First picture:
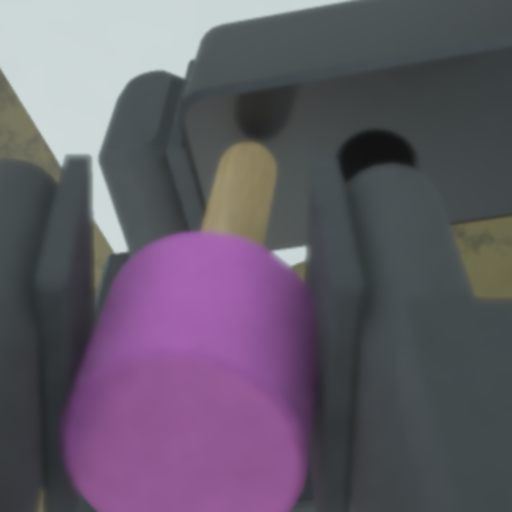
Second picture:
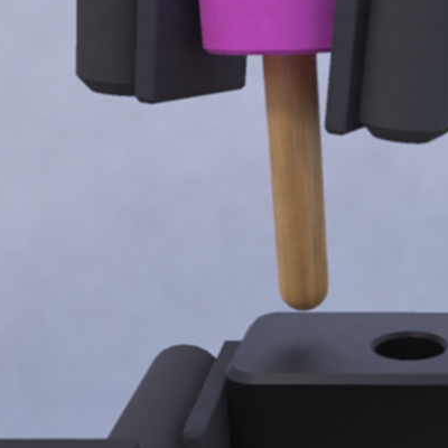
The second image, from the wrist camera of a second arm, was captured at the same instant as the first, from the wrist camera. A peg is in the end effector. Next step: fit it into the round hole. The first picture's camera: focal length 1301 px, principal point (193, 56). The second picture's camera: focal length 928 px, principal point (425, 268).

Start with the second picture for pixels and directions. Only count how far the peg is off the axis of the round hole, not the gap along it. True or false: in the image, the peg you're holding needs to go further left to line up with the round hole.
False

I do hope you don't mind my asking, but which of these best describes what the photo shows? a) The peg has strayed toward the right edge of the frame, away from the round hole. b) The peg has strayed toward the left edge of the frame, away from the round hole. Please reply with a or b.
b

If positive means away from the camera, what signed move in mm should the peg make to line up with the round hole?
-5.6 mm

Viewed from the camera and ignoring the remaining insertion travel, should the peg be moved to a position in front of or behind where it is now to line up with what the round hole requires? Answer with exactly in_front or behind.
in_front

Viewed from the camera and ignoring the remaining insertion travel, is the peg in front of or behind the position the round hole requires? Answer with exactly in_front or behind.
behind
